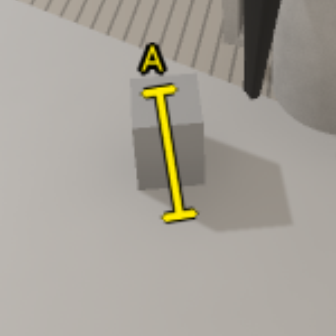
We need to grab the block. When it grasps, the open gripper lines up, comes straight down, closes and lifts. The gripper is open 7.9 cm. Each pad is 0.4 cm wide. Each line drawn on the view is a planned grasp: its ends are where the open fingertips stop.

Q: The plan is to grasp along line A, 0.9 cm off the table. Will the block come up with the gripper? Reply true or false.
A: true
